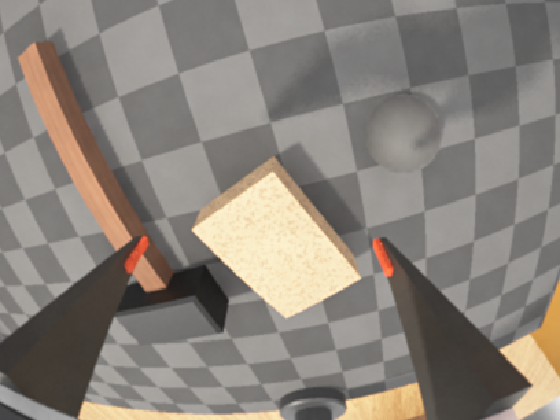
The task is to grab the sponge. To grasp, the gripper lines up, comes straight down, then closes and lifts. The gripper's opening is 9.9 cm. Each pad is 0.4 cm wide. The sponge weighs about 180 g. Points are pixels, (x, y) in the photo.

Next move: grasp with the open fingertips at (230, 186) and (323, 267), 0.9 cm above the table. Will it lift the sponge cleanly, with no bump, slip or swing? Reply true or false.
false
